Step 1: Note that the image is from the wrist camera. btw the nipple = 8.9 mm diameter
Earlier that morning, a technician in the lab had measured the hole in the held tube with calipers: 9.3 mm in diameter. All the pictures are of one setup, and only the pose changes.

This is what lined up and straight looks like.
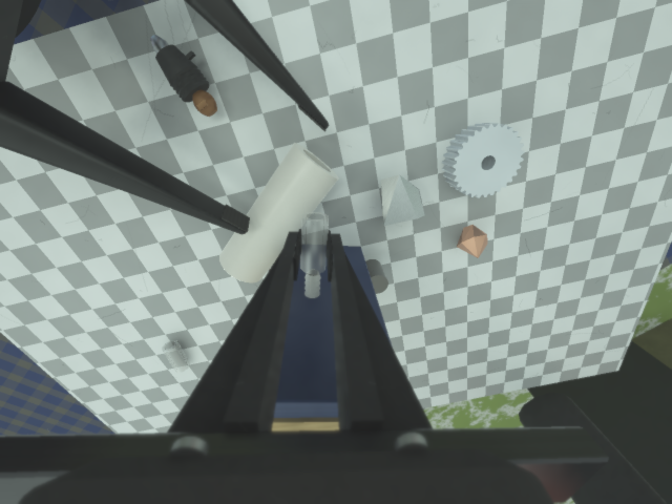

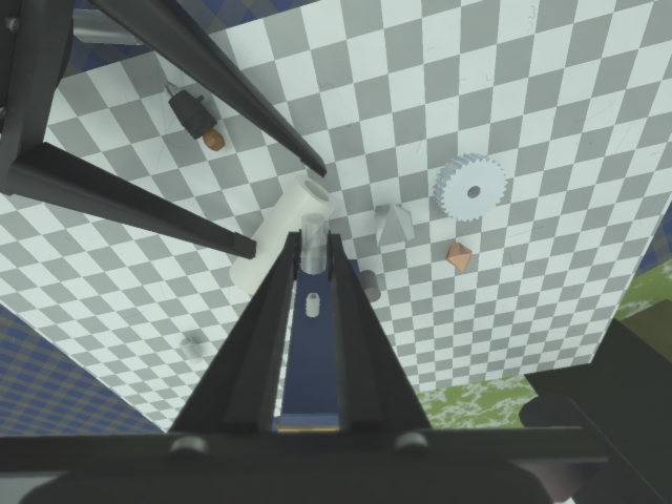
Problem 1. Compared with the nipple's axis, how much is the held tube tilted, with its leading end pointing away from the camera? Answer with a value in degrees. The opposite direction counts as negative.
0

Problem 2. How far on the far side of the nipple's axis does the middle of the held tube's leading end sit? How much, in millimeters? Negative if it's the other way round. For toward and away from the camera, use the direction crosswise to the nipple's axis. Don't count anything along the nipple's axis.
-8.1

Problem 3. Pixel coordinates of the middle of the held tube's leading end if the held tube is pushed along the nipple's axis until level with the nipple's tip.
(311, 305)

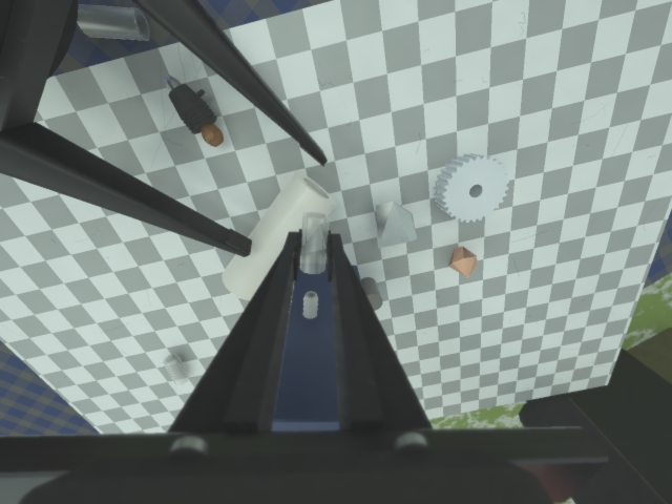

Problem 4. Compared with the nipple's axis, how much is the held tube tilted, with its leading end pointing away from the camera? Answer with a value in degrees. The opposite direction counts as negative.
-2

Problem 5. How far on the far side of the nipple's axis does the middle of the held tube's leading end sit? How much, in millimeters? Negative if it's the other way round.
-3.7

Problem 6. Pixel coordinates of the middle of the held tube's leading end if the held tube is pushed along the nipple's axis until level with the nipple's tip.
(310, 298)

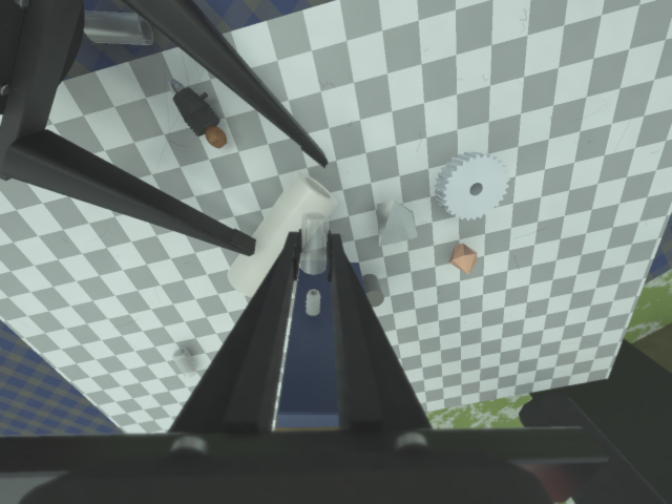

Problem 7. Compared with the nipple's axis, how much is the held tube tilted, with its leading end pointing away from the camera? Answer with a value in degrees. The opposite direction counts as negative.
0

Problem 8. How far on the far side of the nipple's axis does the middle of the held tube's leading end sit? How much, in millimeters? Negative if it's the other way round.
-7.0

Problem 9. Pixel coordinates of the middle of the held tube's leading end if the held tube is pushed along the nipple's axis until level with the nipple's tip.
(311, 299)

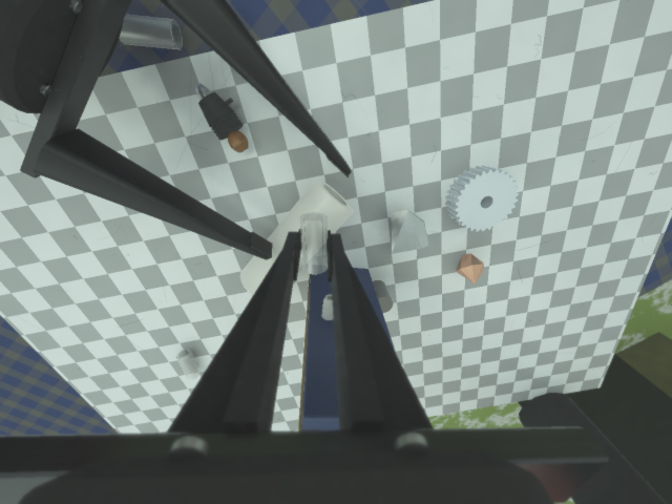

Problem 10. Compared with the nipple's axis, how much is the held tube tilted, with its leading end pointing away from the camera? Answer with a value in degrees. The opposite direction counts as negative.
4

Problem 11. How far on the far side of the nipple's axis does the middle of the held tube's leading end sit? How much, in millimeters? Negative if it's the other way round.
-7.9

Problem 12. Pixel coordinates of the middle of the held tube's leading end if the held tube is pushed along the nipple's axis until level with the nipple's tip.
(311, 303)

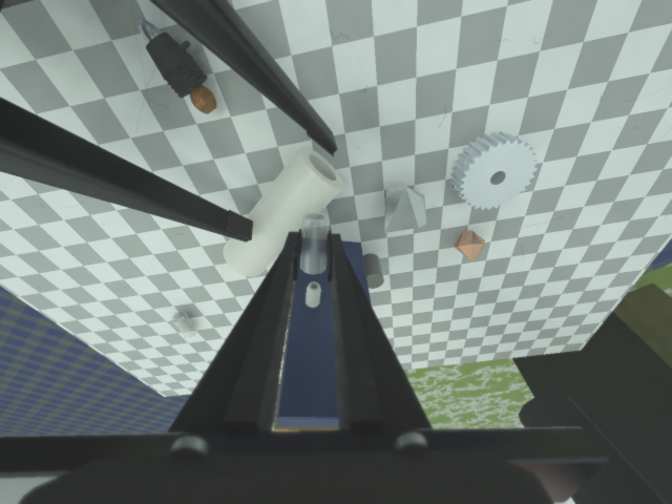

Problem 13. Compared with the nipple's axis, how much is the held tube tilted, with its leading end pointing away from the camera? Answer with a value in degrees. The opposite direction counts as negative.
-12

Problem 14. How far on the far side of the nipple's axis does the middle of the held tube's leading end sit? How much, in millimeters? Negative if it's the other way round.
-1.0

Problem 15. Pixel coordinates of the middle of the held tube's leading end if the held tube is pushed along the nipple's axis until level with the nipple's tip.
(311, 287)

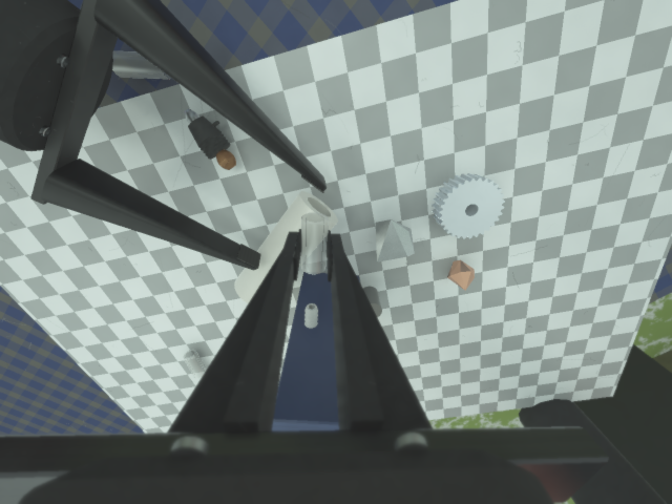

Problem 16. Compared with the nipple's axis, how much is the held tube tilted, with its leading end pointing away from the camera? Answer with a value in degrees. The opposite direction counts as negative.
5

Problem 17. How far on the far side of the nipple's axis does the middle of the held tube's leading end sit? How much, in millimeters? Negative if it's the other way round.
-10.8

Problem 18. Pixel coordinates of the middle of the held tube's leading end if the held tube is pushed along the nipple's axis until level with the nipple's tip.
(311, 318)

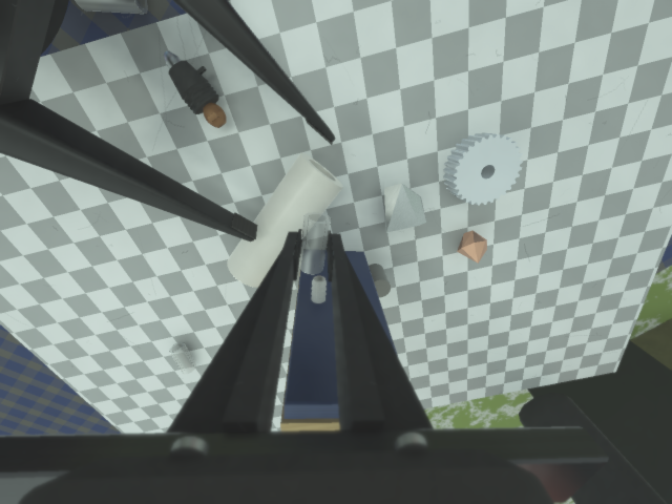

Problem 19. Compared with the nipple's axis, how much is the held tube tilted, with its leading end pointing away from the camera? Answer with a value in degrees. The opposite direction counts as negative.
3

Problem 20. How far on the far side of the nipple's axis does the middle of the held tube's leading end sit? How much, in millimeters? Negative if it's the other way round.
-2.2

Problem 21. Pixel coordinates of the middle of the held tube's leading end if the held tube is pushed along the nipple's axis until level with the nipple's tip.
(310, 280)
